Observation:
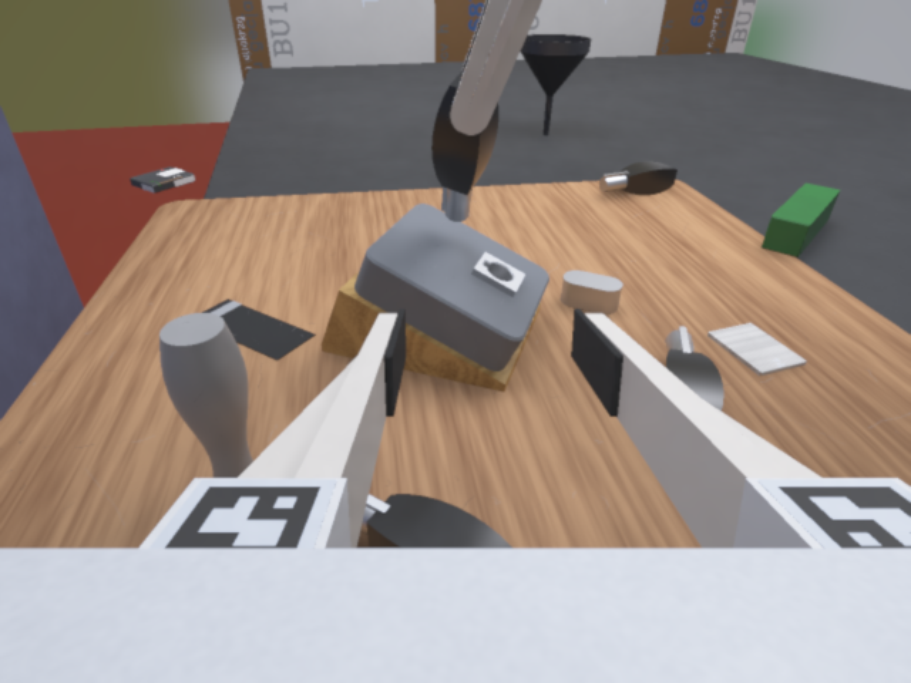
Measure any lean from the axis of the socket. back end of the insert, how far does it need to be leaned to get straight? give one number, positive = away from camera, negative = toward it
+17°
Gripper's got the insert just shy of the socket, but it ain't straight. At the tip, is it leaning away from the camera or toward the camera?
Away
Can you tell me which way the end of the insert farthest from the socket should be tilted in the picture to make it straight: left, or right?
Right
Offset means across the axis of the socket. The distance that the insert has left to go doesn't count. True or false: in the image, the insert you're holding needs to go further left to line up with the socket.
False
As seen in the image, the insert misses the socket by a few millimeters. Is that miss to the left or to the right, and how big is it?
To the left, 27.3 mm
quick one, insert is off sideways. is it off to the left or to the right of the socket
to the left
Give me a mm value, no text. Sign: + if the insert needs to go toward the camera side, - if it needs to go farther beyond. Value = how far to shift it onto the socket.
12.2
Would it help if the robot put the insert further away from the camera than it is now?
No
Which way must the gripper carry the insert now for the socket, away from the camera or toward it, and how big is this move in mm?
Toward the camera, 12.2 mm.
